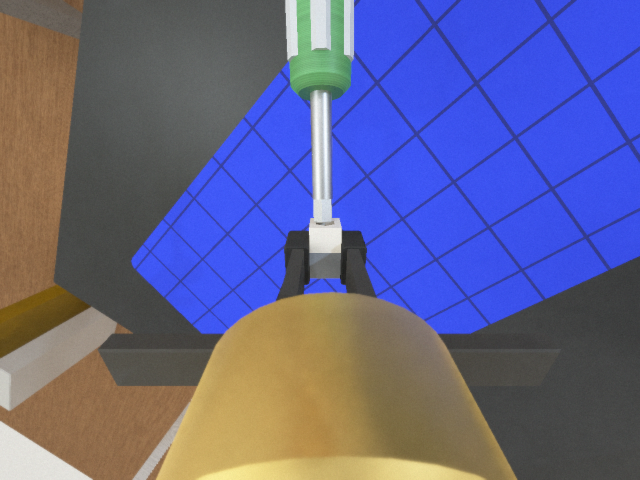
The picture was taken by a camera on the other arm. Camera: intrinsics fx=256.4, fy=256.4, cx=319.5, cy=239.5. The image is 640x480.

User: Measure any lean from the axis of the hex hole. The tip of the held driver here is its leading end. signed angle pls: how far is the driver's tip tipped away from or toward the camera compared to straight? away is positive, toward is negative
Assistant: -10°
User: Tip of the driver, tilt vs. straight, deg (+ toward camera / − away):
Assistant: 10°
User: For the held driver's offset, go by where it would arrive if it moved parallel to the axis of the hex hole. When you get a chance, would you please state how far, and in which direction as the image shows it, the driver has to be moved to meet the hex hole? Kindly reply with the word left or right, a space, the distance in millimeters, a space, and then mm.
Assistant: right 0.9 mm
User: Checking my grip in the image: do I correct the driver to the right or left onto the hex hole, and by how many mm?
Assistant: Right, 0.9 mm
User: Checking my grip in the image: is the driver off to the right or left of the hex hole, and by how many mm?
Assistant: Left, 0.9 mm
